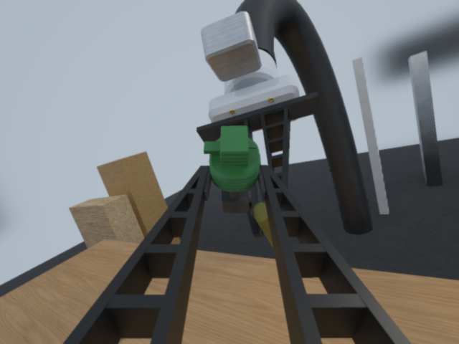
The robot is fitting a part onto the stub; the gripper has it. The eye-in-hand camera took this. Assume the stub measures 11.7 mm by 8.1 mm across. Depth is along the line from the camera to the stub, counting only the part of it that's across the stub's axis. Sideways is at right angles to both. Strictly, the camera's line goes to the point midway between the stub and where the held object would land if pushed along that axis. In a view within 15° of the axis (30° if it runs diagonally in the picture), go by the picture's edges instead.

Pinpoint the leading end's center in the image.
(234, 199)

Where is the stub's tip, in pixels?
(260, 211)

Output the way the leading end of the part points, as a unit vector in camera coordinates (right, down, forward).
[0.01, 0.60, 0.80]

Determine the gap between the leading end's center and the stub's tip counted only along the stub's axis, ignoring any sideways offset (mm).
5

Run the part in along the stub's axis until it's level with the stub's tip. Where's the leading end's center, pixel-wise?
(237, 203)

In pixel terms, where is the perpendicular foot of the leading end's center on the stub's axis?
(258, 207)

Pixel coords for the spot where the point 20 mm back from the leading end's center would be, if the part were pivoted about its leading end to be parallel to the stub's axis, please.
(222, 181)

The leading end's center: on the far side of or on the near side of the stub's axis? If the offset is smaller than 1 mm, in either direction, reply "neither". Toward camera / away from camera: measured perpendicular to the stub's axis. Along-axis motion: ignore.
far side

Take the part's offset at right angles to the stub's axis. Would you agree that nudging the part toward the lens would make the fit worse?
No

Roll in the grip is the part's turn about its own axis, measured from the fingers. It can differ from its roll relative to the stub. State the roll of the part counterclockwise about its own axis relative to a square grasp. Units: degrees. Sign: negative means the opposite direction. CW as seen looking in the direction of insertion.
0.0

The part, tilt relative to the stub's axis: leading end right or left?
left

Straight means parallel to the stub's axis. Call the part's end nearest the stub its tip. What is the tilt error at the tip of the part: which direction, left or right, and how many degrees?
Left, 17.1°

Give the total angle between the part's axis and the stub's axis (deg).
19.0
